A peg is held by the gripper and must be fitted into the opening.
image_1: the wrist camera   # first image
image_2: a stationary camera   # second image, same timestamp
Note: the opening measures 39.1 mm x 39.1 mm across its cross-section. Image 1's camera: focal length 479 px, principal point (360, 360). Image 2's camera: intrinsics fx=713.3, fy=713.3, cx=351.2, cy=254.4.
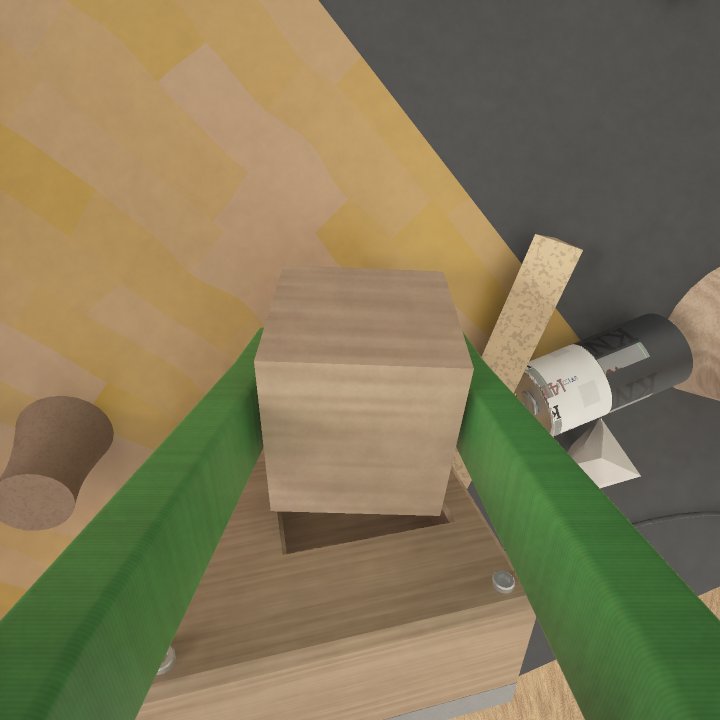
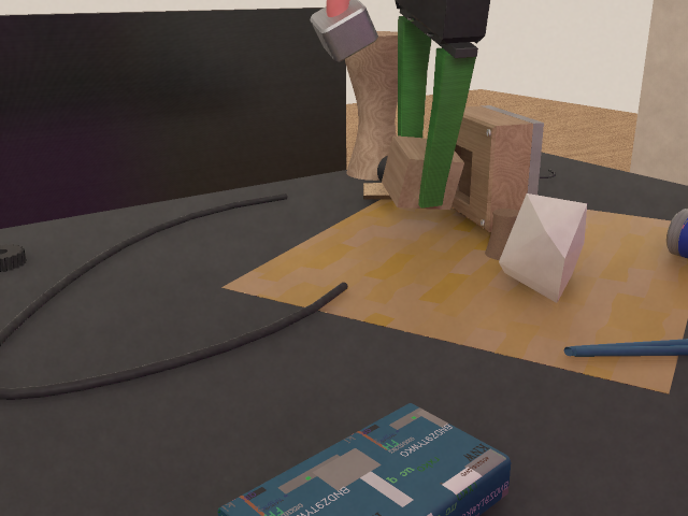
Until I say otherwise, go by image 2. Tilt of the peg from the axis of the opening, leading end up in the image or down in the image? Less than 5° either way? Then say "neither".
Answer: Down
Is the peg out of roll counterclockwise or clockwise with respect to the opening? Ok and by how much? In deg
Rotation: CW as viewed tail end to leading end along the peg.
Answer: Clockwise, 14°
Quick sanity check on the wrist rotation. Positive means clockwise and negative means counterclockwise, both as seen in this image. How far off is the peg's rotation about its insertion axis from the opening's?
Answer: 14°
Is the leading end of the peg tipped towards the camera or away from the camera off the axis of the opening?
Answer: Away
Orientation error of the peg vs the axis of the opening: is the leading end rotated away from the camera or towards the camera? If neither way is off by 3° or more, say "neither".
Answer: neither
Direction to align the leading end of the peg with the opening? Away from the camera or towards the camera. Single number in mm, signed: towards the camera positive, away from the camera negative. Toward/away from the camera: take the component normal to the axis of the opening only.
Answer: +1.5
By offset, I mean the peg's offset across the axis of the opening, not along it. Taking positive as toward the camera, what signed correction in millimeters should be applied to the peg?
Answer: +1.5 mm
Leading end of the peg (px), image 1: (356, 450)
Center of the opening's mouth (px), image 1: (352, 477)
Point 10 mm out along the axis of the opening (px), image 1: (352, 447)
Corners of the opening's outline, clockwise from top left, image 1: (272, 442), (399, 424), (449, 519), (286, 550)
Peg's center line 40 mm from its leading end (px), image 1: (363, 318)
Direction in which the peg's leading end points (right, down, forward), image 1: [-0.04, 0.80, 0.59]
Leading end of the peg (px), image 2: (447, 174)
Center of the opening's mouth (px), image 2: (458, 173)
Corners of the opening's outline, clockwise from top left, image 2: (448, 142), (471, 152), (468, 205), (446, 191)
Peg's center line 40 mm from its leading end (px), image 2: (397, 171)
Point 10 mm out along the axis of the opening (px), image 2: (446, 174)
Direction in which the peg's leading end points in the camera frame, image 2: [0.95, 0.02, 0.32]
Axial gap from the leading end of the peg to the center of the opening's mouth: 8.3 mm
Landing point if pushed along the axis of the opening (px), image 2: (457, 173)
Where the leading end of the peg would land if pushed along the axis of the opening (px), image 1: (356, 474)
